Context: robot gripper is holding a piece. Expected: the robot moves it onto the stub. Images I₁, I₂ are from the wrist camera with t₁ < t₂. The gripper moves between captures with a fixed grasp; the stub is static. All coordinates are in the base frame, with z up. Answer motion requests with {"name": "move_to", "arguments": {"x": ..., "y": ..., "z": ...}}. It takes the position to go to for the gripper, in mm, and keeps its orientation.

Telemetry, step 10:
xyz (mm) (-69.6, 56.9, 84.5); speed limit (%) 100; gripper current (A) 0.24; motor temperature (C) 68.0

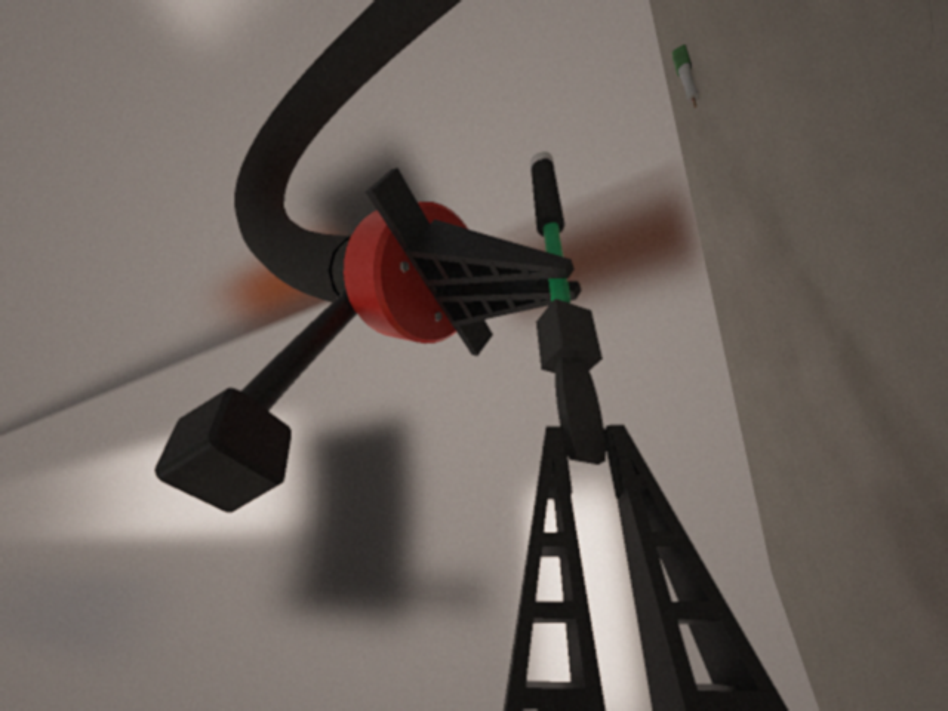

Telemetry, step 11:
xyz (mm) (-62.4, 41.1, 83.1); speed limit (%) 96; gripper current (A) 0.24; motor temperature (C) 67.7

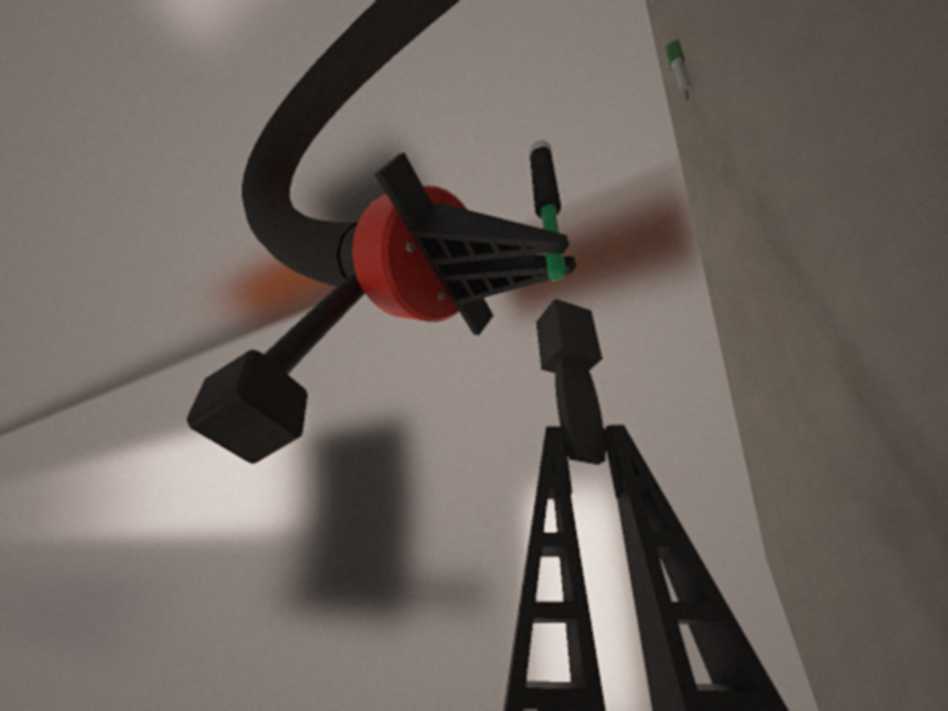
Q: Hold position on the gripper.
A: {"name": "move_to", "arguments": {"x": -62.4, "y": 41.1, "z": 83.1}}
